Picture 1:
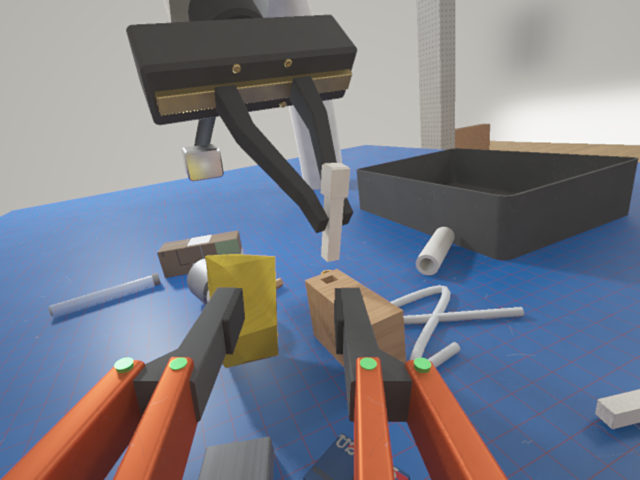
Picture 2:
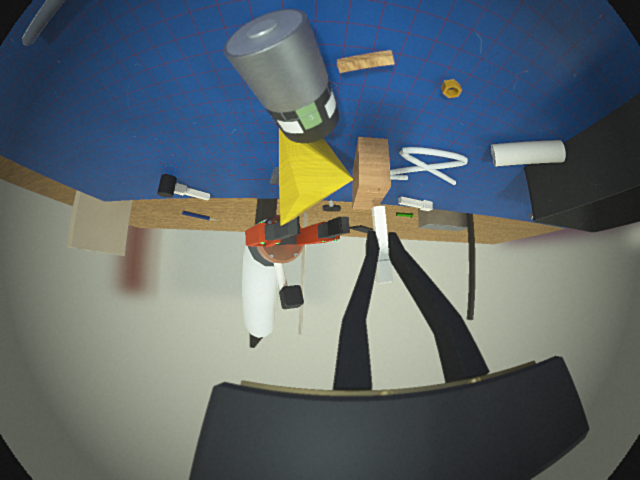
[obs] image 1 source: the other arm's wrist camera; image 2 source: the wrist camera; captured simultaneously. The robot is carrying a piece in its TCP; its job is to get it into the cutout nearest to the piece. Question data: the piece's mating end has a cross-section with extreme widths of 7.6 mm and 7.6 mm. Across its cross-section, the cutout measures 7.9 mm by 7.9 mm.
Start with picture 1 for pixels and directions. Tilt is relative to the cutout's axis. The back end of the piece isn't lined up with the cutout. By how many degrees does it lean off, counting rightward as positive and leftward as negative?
+10°

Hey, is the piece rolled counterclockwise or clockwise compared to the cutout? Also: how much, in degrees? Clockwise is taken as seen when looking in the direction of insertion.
Can't tell exactly from this view: probably between 26 deg clockwise and 8 deg counterclockwise. I'd look again from closer, or from another side.

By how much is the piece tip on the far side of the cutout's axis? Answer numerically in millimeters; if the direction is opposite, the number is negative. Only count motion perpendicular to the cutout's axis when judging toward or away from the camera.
1.6

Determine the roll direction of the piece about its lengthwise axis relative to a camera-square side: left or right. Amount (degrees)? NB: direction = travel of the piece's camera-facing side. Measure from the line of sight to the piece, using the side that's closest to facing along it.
Unclear from this view: somewhere between 16 deg right and 52 deg right. A closer look or another angle would help.

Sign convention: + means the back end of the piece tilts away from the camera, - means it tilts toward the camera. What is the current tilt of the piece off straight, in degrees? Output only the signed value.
-5

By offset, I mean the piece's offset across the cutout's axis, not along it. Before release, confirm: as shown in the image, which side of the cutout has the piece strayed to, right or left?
Right

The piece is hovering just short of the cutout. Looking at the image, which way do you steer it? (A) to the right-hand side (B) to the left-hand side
B
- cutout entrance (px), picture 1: [329, 279]
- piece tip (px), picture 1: [330, 258]
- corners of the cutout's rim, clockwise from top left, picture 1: [320, 279], [332, 275], [338, 279], [326, 284]
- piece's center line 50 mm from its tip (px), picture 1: [335, 170]
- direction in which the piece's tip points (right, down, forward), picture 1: [-0.05, 0.90, 0.42]
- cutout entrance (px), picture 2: [373, 190]
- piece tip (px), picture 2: [377, 206]
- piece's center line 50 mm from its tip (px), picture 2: [383, 278]
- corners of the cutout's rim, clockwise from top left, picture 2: [369, 188], [380, 188], [378, 192], [367, 191]
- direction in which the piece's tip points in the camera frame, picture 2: [-0.09, -1.00, 0.00]
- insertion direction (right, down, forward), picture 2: [0.04, -0.99, 0.14]
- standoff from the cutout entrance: 12.5 mm
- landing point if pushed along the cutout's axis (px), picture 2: [377, 190]
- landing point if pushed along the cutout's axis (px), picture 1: [332, 277]
